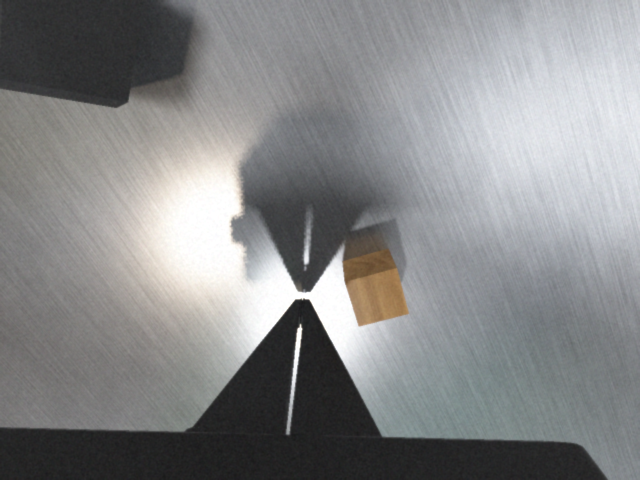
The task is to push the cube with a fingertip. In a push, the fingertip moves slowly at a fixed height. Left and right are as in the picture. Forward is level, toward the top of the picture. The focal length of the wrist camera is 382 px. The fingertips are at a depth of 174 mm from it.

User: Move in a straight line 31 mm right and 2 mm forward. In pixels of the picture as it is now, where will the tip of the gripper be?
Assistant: [371, 300]

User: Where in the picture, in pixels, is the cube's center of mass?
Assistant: [374, 286]

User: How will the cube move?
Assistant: It slides, and turns counterclockwise by about 45° (seen from above).
